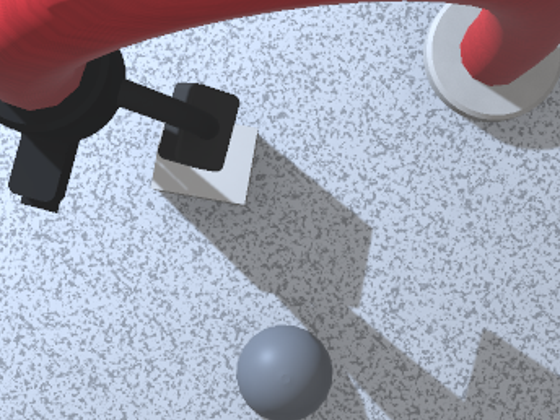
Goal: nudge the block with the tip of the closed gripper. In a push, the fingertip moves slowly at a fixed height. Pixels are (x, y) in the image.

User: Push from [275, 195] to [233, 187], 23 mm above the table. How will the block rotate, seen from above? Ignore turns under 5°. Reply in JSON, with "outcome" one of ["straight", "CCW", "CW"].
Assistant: {"outcome": "CW"}
